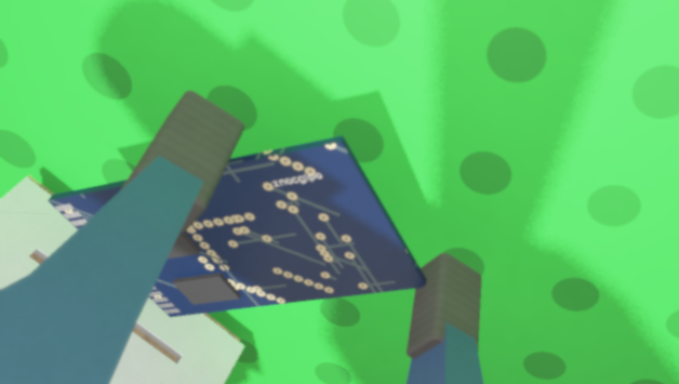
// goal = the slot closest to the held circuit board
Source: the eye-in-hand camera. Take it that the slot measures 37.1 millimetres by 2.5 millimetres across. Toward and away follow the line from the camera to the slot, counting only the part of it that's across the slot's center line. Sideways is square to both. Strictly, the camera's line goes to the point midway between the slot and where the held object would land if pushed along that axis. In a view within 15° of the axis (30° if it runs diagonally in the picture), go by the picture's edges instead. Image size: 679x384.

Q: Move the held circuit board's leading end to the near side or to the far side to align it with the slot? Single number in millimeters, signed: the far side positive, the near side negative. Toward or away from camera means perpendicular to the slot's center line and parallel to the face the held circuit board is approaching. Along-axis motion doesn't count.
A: 1.3

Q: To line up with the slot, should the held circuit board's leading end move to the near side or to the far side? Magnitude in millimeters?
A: 1.3 mm to the far side

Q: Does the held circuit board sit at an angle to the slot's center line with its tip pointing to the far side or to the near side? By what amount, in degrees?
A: 5 degrees to the near side

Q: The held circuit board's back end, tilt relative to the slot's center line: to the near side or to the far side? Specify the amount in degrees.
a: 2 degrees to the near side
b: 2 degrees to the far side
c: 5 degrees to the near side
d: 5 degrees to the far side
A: d

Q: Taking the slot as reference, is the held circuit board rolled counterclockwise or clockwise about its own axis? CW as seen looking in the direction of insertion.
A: counterclockwise

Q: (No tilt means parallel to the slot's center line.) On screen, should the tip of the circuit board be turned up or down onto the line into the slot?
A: down

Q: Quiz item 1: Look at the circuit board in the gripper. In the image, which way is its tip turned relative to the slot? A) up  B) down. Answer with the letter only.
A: A

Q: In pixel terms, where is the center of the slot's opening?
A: x=110, y=308

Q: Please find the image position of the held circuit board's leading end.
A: x=115, y=261

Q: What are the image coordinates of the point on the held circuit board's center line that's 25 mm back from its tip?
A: x=220, y=245

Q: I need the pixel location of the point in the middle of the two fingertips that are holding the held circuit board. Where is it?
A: x=339, y=203

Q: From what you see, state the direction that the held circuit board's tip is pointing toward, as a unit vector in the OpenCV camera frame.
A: [-0.94, 0.15, 0.31]

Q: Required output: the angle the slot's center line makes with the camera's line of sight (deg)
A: 32

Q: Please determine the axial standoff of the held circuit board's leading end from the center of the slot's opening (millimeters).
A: 13.7

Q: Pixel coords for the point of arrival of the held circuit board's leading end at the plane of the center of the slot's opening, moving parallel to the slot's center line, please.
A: x=82, y=286
